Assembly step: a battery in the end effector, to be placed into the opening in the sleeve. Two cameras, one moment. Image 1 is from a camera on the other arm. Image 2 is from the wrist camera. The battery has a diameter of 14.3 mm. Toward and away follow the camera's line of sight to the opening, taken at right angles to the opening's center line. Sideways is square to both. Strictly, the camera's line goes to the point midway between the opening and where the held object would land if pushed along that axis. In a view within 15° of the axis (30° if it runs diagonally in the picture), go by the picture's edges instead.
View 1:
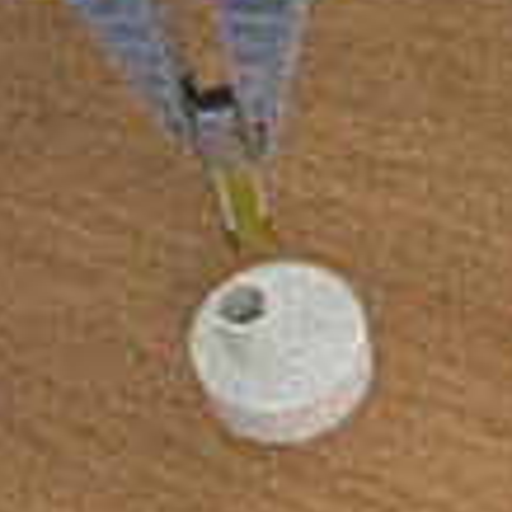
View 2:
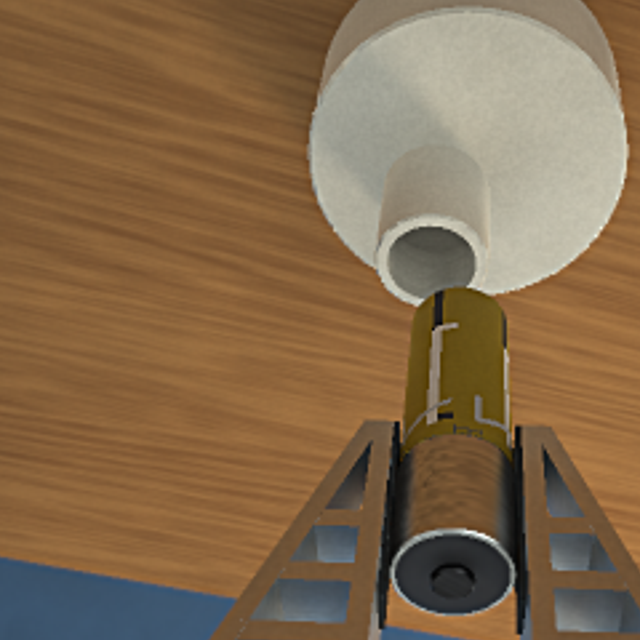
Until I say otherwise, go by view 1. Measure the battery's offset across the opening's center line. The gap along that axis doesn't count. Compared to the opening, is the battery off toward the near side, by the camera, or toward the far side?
Toward the far side, 3.4 mm.

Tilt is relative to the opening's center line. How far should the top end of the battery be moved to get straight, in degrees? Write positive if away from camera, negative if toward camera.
-7°

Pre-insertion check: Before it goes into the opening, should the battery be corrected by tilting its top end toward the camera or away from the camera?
Its top end should be tilted 7° toward the camera.
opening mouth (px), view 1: [242, 304]
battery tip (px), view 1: [247, 237]
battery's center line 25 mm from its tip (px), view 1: [232, 171]
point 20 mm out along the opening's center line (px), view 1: [227, 263]
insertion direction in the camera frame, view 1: [0.05, 0.54, 0.84]
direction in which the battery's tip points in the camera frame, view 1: [0.03, 0.64, 0.77]
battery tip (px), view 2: [459, 327]
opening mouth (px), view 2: [431, 264]
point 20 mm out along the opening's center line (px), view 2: [426, 343]
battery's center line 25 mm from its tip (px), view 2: [456, 434]
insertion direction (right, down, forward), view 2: [0.04, -0.78, 0.63]
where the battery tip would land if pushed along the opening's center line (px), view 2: [462, 231]
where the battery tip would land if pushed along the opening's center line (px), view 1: [263, 287]
